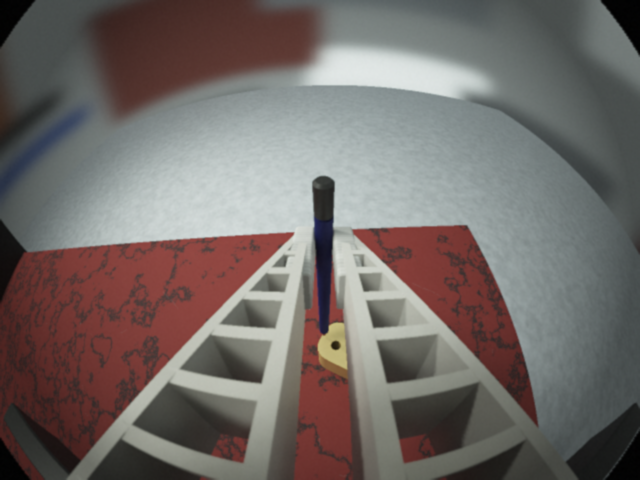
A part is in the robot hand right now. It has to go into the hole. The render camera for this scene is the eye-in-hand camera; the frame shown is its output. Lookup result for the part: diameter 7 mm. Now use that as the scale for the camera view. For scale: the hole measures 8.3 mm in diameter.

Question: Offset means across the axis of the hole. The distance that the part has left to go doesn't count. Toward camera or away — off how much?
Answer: 7 mm away from the camera.
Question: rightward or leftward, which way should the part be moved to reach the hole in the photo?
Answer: rightward
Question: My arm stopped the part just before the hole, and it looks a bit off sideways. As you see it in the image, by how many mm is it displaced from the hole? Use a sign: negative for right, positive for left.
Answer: +10 mm
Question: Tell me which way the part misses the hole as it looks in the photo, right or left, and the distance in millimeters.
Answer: Left, 10 millimeters
